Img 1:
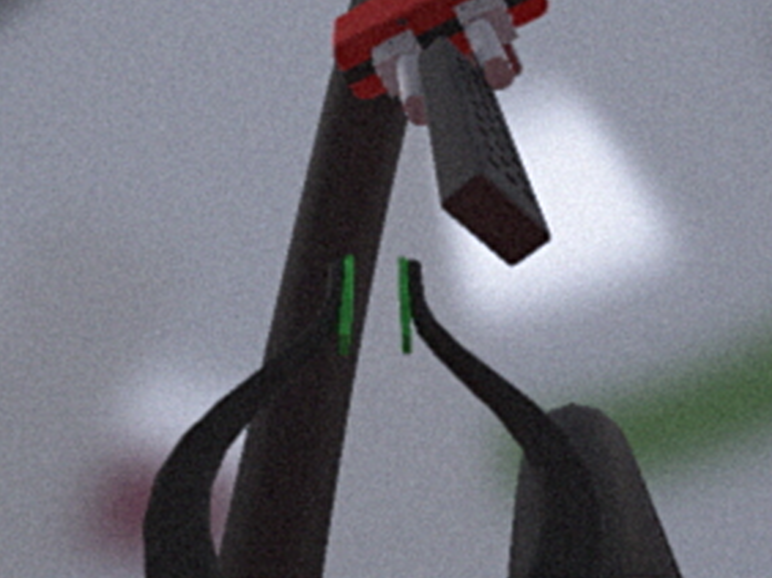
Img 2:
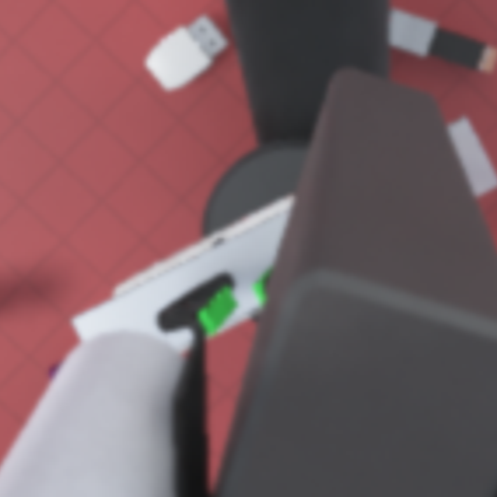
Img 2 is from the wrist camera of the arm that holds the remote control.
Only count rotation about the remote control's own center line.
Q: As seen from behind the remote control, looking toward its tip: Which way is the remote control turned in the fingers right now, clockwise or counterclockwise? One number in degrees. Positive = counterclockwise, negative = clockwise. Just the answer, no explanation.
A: -18

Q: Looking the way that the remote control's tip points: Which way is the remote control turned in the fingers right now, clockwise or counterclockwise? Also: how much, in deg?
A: 18° clockwise

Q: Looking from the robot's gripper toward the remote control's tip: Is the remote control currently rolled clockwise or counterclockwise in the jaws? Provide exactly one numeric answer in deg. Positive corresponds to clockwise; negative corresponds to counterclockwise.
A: 18

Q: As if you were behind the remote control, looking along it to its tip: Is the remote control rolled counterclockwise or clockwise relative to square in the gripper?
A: Clockwise
